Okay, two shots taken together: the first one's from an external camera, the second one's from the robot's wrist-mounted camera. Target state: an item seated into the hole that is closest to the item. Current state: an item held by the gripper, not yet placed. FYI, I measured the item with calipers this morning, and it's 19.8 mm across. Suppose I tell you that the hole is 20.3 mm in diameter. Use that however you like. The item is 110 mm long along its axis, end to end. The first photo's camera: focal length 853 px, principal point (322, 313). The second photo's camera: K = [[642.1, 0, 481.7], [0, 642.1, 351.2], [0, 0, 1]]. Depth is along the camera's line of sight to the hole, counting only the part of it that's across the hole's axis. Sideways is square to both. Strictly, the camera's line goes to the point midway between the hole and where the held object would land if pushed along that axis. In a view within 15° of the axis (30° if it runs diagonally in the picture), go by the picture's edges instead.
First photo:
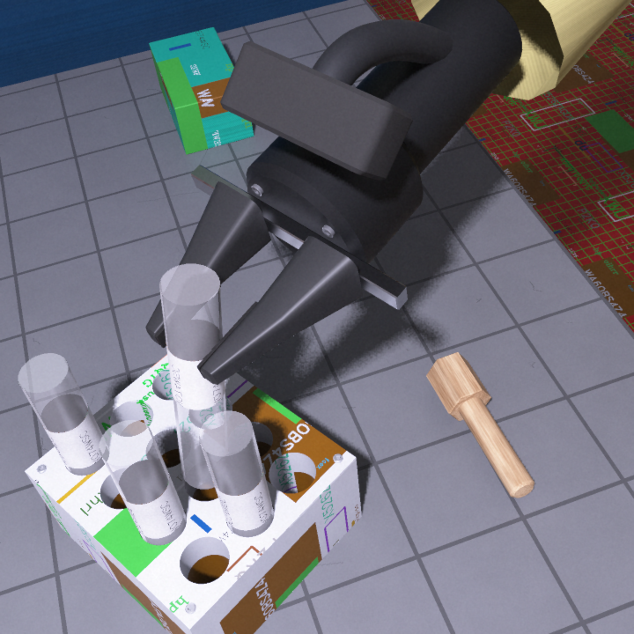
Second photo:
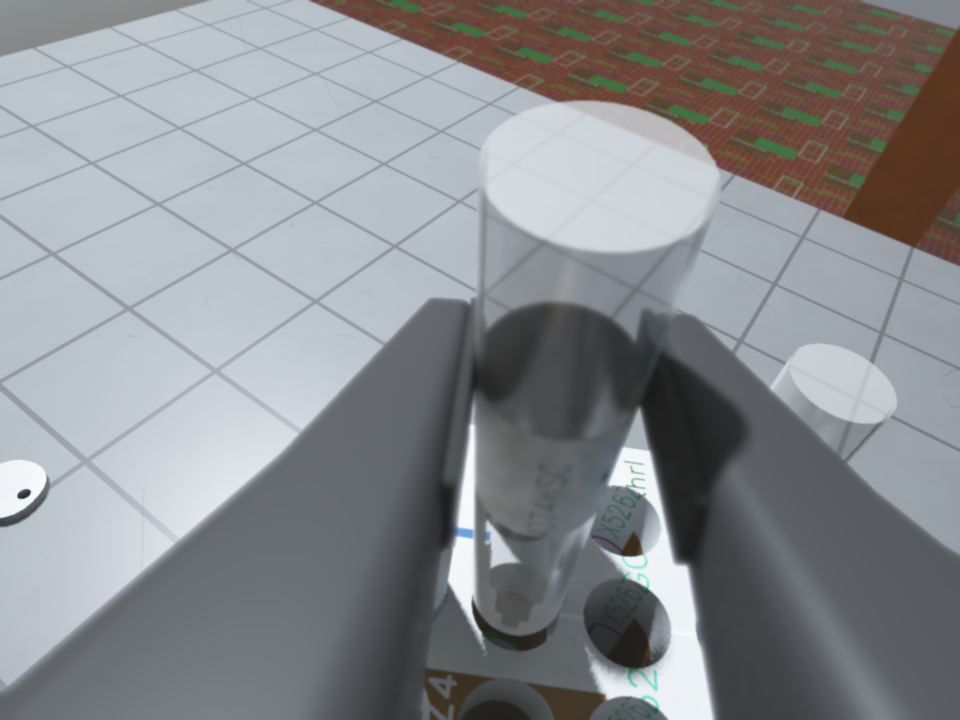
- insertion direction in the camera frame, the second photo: [-0.11, 0.68, 0.72]
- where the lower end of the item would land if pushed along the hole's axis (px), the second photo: (511, 604)
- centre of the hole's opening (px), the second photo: (515, 604)
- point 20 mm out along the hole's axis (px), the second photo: (529, 566)
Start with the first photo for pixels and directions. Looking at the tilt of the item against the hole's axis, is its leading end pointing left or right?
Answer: left
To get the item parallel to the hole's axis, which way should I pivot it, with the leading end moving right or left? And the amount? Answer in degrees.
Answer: 8° right
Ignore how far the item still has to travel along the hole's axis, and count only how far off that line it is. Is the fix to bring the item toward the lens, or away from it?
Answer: Away from the lens, 0.7 mm.
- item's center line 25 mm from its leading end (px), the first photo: (202, 435)
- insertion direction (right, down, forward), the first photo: [0.08, 0.67, 0.74]
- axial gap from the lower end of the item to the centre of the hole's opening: 9.0 mm
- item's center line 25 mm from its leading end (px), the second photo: (525, 546)
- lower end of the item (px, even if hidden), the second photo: (517, 588)
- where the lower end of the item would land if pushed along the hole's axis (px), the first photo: (209, 481)
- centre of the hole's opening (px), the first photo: (207, 480)
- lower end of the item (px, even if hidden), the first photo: (205, 470)
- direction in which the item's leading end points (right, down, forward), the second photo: [-0.02, 0.61, 0.79]
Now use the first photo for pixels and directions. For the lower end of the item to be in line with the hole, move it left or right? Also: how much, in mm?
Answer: 0.5 mm left
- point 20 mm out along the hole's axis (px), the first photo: (199, 455)
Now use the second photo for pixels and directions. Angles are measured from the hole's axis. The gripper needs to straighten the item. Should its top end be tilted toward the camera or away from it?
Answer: away
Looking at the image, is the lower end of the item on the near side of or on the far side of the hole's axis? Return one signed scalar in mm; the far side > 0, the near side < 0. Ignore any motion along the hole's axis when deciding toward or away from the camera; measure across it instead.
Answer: -0.3
